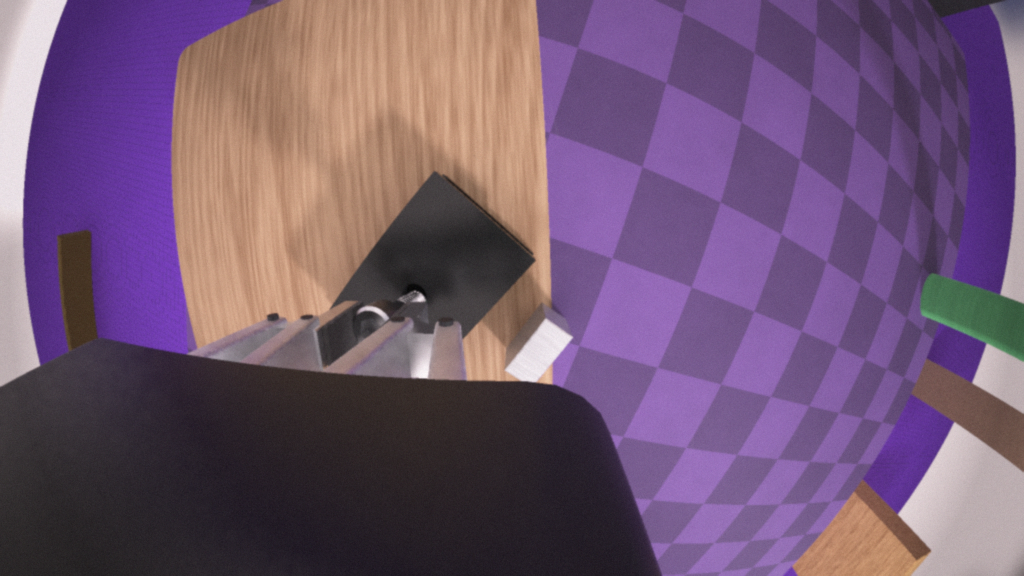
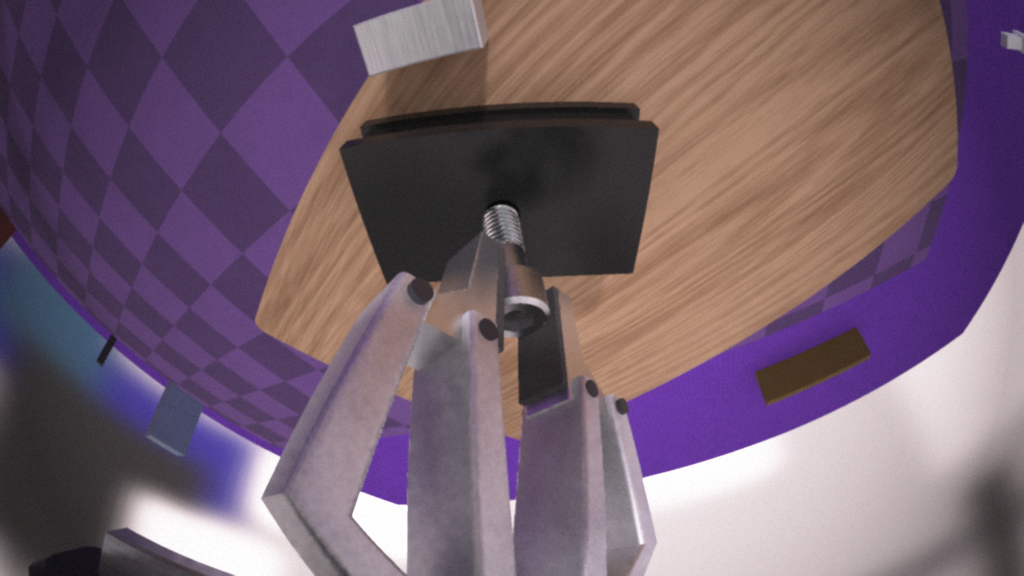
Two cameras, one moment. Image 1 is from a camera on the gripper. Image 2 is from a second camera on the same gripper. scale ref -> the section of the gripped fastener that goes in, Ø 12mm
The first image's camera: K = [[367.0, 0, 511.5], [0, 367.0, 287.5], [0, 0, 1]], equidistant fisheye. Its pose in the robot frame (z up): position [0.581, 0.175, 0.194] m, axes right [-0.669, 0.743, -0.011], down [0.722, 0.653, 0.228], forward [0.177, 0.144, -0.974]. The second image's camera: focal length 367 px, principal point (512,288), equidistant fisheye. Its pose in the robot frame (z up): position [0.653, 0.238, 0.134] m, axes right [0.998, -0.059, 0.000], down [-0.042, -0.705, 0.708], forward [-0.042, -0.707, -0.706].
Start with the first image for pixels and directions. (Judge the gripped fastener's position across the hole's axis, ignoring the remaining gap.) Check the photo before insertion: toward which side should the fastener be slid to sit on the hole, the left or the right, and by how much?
The left, 2.5 mm
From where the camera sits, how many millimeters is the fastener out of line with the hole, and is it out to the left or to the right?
2.5 mm, to the right
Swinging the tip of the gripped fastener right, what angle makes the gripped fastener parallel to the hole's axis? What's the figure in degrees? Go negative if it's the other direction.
-10
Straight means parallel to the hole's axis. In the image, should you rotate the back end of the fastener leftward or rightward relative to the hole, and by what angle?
Rightward, 10°
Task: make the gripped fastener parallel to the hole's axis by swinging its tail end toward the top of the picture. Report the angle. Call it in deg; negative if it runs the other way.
0
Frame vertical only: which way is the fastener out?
Toward the bottom
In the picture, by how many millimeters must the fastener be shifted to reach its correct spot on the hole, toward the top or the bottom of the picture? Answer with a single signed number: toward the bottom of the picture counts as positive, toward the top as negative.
-1.8 mm
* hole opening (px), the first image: (414,296)
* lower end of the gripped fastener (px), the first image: (416,303)
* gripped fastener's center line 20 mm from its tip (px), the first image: (396,315)
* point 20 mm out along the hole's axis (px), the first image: (401,307)
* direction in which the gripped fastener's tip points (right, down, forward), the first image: [0.18, -0.22, 0.96]
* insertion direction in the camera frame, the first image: [0.01, -0.23, 0.97]
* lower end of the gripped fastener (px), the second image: (500,217)
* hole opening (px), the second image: (502,215)
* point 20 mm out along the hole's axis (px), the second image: (501,251)
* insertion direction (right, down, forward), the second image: [0.00, -0.71, 0.71]
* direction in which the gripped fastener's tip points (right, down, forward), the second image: [-0.11, -0.78, 0.61]
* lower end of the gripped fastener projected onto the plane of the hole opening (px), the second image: (500,207)
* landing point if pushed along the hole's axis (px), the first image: (419,299)
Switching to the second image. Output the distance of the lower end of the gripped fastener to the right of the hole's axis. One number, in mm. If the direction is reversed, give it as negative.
-0.7
